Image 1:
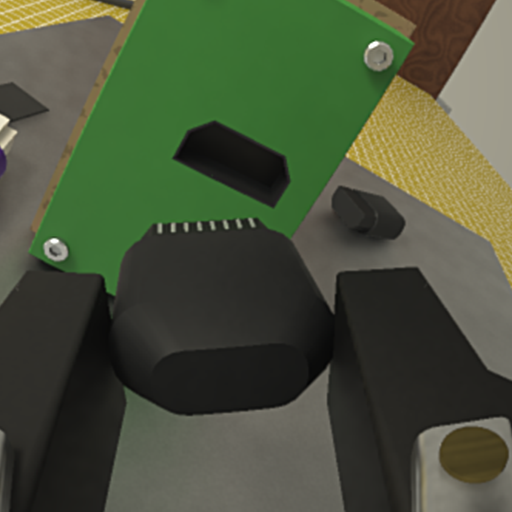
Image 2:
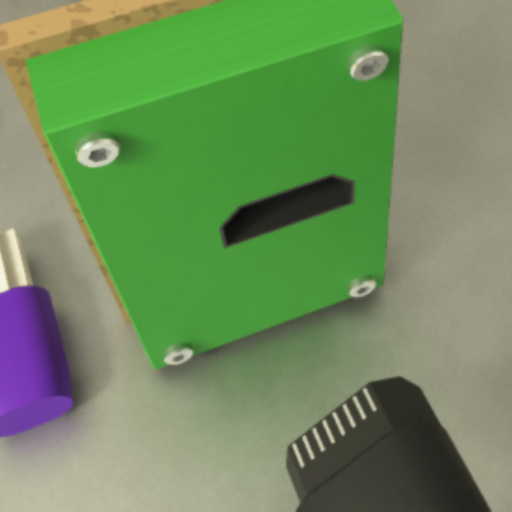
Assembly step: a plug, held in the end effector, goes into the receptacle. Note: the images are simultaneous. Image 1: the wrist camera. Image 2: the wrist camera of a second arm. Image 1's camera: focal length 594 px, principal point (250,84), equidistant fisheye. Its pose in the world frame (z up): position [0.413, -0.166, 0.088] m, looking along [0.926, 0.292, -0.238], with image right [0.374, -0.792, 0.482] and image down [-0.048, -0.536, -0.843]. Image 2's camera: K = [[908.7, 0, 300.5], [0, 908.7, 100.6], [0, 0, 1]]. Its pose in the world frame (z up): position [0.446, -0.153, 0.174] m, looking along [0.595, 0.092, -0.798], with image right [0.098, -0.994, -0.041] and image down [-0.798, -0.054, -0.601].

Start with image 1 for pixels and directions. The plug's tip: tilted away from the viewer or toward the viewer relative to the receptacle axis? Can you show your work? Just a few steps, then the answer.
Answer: If it were straight, the plug would be seen about 32° from end-on
It's seen about 23° from end-on
Its tail end leans 32 - 23 = 9° toward the viewer, so its tip points away from the viewer
Answer: Away
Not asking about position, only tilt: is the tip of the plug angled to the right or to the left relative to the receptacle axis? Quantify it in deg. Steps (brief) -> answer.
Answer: Tip at (206,250)
30 mm back along its center line: (227,364)
If it were straight, that would be at (192,402)
The difference has a component of 33.3 px to the right
At about 10.01 px/mm, that's 33.3 / 10.01 = 3.3 mm
Its tail end leans asin(3.3 / 30) = 6° that way, so its tip points to the left
Answer: Left, 6°
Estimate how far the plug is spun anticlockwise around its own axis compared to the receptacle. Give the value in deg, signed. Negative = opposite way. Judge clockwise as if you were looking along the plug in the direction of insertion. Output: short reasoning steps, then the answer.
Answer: Across its tip, its midline runs from (132,254) to (279,245)
Matched to the receptacle, that would run from (139,220) to (270,278)
So it's rolled about 30° anticlockwise
Answer: 30
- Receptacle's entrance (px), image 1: (236,161)
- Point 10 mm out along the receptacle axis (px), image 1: (236,183)
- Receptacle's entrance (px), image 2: (288,208)
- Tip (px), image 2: (345,422)
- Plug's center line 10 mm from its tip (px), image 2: (375,485)
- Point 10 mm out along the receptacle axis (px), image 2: (310,259)
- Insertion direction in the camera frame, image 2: [-0.35, -0.74, 0.57]
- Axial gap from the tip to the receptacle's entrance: 34.9 mm
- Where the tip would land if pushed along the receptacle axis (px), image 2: (264,219)
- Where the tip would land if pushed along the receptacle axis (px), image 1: (216,156)
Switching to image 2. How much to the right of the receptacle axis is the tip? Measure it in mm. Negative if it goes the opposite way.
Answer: -4.3
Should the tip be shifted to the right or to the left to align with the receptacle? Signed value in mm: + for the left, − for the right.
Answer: -4.3
